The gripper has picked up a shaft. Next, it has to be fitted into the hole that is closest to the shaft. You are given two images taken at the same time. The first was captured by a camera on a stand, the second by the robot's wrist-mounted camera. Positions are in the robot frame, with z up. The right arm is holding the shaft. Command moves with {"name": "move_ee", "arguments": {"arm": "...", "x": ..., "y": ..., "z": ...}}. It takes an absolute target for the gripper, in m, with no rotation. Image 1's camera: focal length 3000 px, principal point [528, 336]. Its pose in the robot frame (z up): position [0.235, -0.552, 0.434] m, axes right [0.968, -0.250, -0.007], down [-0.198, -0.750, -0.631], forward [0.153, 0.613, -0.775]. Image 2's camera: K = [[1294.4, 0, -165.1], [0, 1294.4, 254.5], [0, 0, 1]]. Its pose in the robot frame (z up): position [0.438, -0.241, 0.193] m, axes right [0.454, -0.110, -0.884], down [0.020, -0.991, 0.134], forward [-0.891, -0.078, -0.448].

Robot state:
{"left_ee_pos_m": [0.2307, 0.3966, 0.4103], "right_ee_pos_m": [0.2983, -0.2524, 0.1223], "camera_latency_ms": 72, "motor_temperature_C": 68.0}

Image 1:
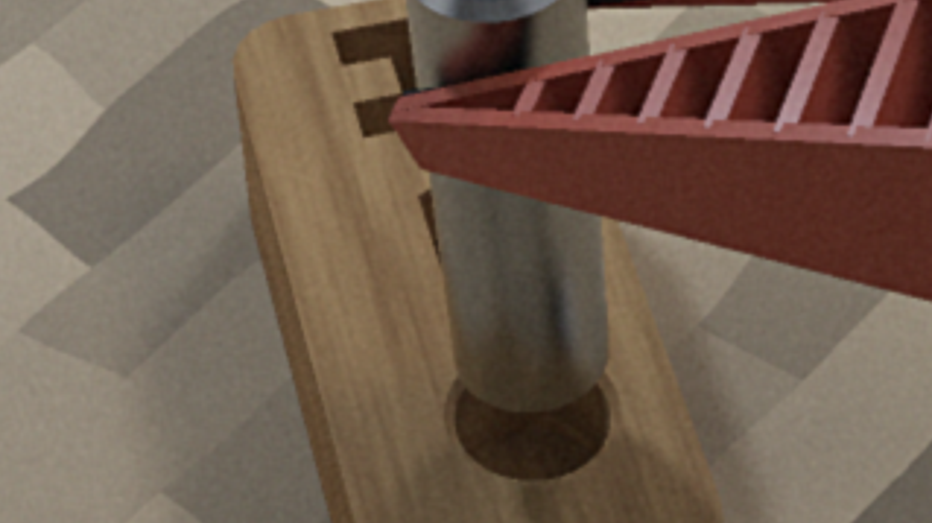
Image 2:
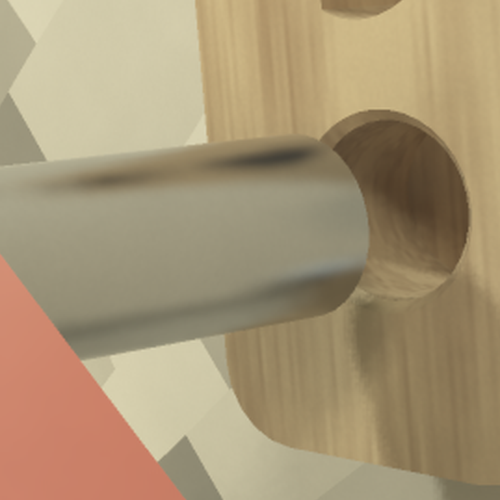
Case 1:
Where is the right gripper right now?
[0.2983, -0.2524, 0.1223]
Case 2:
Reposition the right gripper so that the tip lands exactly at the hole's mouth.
{"name": "move_ee", "arguments": {"arm": "right", "x": 0.2983, "y": -0.2524, "z": 0.1080}}
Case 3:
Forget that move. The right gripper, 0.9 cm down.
{"name": "move_ee", "arguments": {"arm": "right", "x": 0.2983, "y": -0.2524, "z": 0.1133}}
